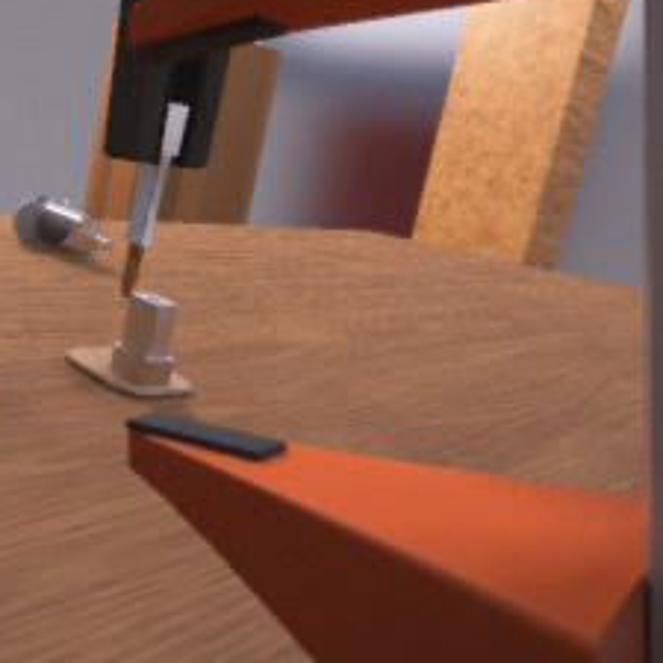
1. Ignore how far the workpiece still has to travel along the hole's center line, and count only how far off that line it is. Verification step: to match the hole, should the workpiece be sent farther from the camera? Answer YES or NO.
YES
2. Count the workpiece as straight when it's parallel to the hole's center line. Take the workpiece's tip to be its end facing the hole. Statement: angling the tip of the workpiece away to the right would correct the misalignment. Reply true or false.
true
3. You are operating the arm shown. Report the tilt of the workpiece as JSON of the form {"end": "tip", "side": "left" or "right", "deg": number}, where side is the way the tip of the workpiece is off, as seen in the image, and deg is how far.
{"end": "tip", "side": "left", "deg": 2}
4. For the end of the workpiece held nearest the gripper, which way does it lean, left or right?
right
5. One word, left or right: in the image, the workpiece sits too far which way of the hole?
left
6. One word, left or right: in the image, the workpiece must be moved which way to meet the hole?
right
